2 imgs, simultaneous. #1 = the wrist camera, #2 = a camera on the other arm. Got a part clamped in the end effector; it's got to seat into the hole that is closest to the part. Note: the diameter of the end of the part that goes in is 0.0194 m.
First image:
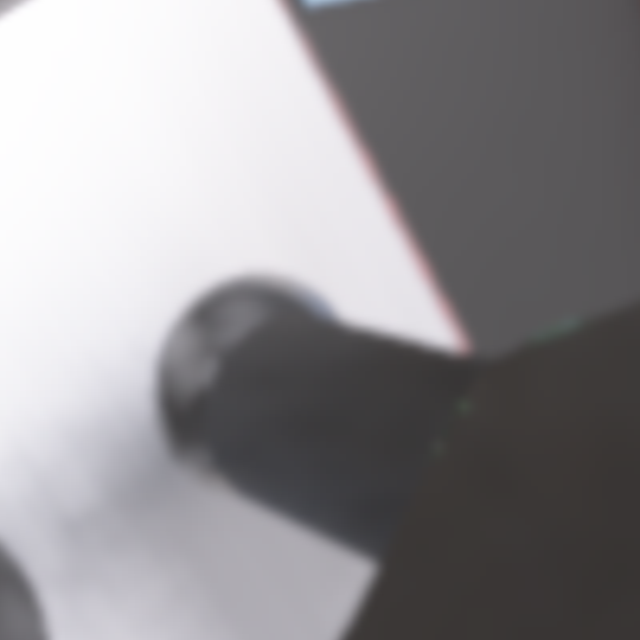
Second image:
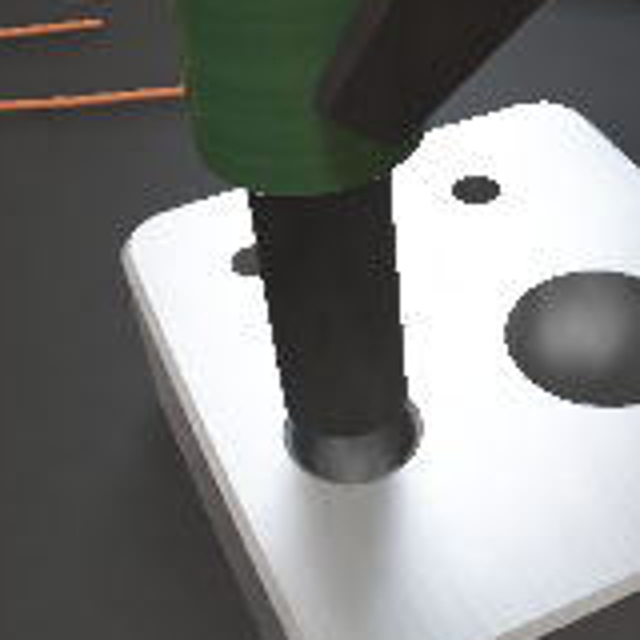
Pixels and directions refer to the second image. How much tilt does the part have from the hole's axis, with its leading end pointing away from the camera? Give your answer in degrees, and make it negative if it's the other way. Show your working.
If it were straight, the part would be seen about 43° from end-on
It's seen about 45° from end-on
Its rear end leans 45 - 43 = 2° further from the camera, so its leading end points nearer to the camera
Answer: -2

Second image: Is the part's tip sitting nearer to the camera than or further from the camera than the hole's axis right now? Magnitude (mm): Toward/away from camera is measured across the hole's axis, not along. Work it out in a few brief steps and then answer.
The second image: leading end at [346, 401], hole at [353, 429]
The first image: leading end at [285, 408], hole at [257, 385]
Let g be the gap along the axis, d the offset away from the second image's camera, and s the offset to the right in the second image
s ≈ -0.6 mm
In the second image it looks 4.4 mm out along the axis: 0.66 g + 0.75 d = 4.4
In the first image it looks 1.3 mm across the axis (down is positive): 0.85 d + 0.53 s = 1.3
Solving: g = 4.5 mm, d = 1.9 mm
Answer: 1.9 mm further
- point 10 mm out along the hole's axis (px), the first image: [301, 399]
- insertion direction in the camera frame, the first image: [-0.60, -0.15, 0.78]
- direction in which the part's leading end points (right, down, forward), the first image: [-0.62, -0.18, 0.77]
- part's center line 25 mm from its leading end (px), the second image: [330, 277]
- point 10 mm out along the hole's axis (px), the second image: [348, 385]
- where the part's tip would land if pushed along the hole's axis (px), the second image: [348, 420]
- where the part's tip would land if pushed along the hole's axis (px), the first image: [266, 402]

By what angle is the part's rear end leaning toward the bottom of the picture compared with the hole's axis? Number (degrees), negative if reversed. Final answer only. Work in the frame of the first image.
+1
